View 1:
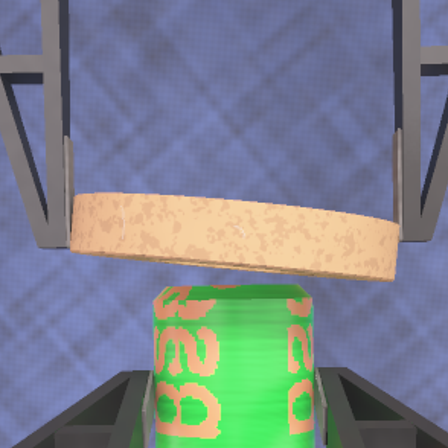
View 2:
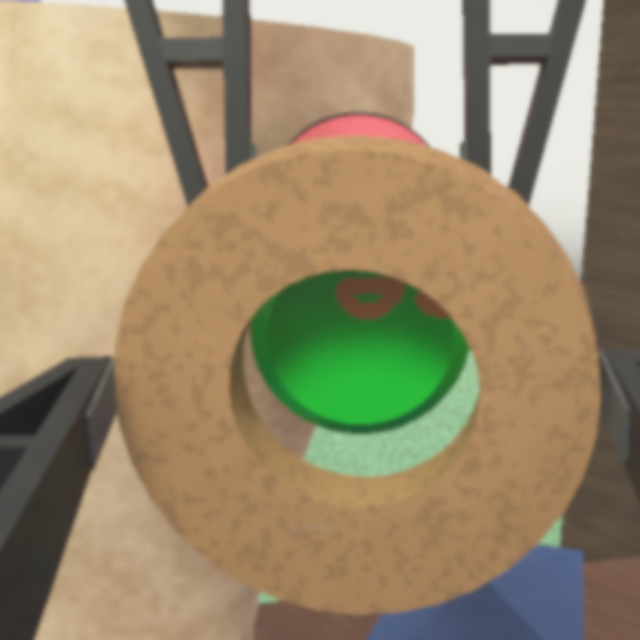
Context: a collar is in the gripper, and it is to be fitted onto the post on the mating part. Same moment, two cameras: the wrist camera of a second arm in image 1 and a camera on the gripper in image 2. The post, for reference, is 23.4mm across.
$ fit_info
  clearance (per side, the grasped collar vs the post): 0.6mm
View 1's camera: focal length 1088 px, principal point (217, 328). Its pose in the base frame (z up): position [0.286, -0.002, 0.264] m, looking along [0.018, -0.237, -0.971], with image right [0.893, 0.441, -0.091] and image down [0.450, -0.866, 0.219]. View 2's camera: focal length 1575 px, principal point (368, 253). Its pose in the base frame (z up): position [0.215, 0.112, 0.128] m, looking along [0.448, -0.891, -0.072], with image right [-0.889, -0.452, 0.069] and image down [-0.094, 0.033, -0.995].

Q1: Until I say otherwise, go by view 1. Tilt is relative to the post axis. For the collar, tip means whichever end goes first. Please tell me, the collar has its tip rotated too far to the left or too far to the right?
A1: Too far to the left.
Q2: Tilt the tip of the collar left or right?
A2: Right
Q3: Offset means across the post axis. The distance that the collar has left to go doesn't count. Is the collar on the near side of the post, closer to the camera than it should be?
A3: No
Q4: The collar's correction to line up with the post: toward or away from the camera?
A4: Toward
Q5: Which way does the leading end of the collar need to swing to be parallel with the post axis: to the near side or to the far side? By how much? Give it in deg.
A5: Near side, 1°
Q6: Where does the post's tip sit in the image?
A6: (232, 285)
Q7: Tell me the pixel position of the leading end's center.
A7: (231, 267)
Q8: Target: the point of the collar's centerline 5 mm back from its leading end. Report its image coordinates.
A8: (234, 233)
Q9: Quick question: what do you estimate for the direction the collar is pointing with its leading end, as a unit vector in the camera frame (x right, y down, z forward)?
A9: [-0.09, 0.99, 0.04]
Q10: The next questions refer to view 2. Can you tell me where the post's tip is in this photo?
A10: (360, 336)
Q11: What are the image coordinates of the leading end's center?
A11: (361, 364)
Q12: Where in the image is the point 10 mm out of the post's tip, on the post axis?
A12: (361, 368)
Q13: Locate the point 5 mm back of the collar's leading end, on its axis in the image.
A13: (356, 380)
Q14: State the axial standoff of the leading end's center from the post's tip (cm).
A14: 0.3 cm
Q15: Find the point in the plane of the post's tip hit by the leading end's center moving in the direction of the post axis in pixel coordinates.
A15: (361, 355)
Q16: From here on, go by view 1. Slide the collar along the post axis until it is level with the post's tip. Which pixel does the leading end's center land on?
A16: (232, 285)
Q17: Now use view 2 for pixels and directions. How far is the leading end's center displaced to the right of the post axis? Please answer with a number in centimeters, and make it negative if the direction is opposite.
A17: 0.0
